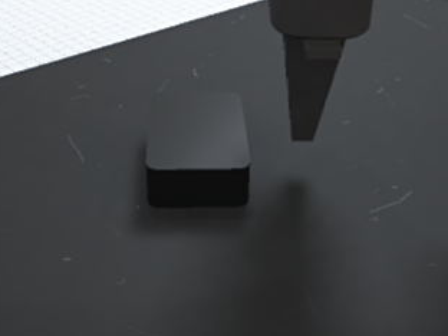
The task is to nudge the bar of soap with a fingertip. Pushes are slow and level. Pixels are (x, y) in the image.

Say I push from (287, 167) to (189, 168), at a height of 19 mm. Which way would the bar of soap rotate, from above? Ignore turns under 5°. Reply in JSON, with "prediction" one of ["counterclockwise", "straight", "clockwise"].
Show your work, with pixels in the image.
In the image, it goes mostly left.
The center of mass is at (196, 146). Projected to the push's height, it's at (196, 138).
The push's line passes below the center of mass.
Pushing left, below the center of mass, turns it clockwise.
Answer: {"prediction": "clockwise"}
